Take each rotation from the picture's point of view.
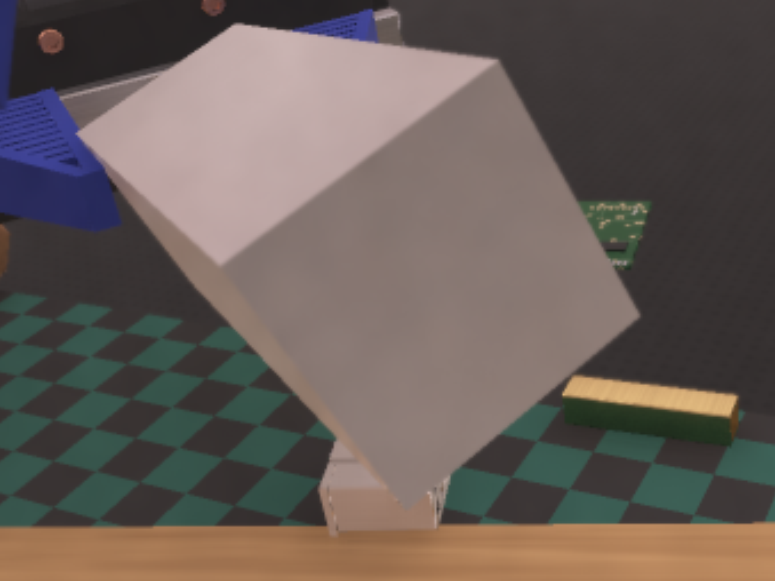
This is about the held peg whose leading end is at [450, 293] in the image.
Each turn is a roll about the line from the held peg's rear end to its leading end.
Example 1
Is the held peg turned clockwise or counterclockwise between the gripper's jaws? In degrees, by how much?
20° counterclockwise
